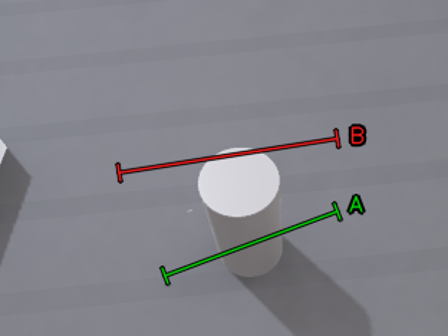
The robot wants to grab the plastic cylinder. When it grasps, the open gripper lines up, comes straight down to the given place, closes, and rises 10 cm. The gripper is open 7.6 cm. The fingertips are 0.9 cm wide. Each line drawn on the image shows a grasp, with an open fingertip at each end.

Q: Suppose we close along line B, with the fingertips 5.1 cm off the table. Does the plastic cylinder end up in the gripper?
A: No.
